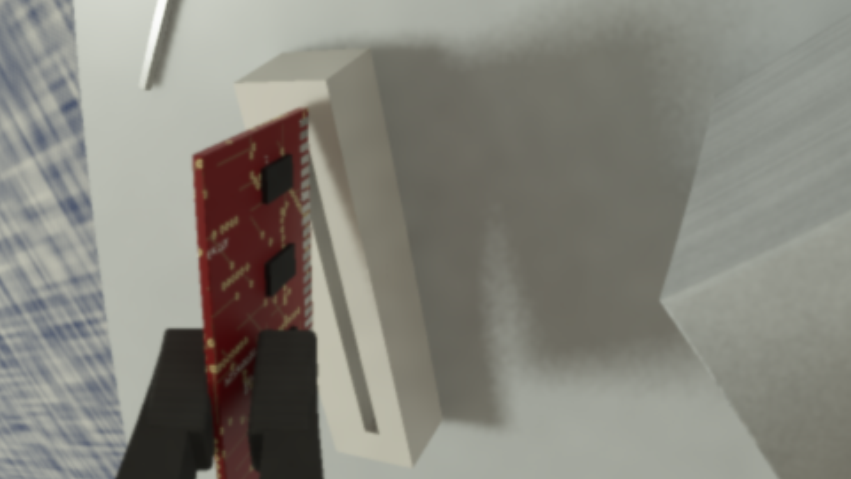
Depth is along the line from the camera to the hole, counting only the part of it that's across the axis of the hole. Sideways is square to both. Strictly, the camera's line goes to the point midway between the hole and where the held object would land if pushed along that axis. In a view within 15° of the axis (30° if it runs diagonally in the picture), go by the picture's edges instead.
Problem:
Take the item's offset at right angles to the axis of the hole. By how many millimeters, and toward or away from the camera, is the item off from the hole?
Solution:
4.0 mm toward the camera.
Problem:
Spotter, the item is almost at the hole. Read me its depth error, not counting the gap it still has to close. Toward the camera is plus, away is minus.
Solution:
+4.0 mm
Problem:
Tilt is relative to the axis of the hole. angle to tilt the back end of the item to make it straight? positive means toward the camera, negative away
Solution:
-19°
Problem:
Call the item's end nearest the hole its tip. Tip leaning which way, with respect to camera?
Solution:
Away from the camera.
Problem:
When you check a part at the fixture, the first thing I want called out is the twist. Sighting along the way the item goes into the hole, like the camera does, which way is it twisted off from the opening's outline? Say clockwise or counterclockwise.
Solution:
clockwise
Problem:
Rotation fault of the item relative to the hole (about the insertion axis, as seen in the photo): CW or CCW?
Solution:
CW
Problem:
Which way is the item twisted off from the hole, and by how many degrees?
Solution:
Clockwise, 6°
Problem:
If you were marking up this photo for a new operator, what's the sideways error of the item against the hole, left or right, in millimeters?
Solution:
Left, 3.8 mm
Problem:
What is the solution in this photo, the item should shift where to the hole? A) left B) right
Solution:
B
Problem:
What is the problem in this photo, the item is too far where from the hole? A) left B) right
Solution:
A
